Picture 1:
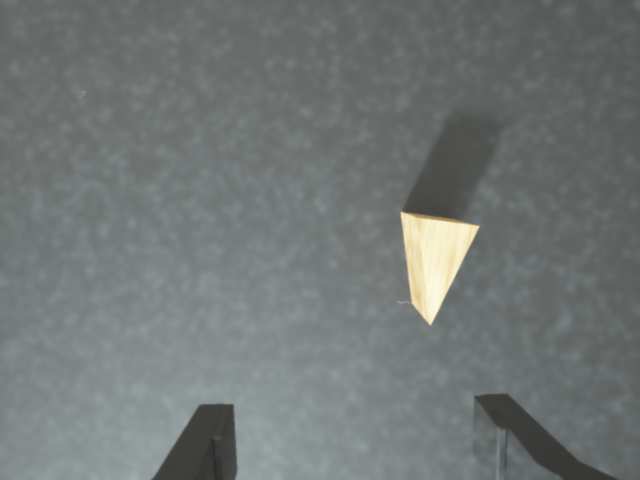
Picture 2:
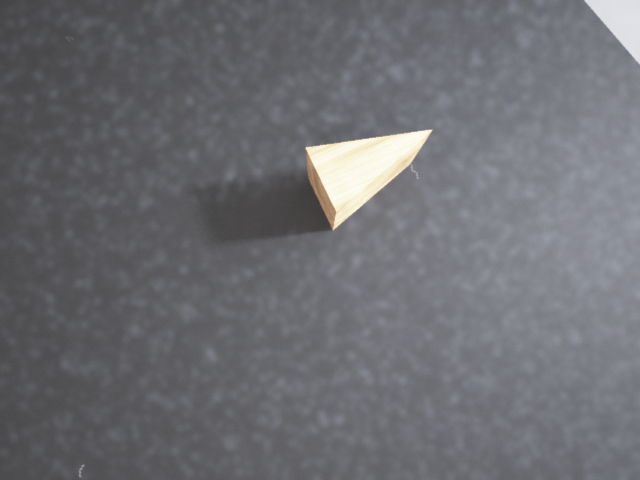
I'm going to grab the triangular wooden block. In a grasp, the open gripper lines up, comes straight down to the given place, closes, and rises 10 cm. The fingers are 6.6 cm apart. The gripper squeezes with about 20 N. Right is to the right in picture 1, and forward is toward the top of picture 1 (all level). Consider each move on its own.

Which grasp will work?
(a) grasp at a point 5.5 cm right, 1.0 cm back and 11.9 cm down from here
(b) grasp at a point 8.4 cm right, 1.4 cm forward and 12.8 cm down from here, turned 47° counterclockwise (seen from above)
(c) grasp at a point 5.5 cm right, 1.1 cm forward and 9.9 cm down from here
(a)

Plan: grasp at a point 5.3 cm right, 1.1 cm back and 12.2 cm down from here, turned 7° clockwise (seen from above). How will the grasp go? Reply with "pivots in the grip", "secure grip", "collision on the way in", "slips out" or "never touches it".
secure grip

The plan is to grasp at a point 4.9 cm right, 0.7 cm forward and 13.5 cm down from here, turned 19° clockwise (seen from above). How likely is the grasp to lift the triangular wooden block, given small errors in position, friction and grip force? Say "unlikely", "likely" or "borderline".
likely

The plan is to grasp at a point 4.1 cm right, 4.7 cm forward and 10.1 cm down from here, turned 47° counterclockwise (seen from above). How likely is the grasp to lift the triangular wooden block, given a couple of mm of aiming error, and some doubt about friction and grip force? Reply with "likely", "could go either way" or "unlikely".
unlikely

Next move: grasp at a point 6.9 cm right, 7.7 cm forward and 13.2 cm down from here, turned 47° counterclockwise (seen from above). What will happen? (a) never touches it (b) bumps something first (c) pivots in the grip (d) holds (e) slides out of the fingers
b

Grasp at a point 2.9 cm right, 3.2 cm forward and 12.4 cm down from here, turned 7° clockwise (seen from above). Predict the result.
A finger hits the triangular wooden block on the way in.

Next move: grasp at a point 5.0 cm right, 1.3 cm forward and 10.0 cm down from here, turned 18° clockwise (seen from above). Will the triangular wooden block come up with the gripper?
No

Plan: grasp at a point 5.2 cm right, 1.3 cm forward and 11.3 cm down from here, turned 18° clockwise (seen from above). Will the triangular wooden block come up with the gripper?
Yes.

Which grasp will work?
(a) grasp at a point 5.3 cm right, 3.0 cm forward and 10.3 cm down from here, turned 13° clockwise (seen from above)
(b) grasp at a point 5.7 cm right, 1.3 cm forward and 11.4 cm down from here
(b)
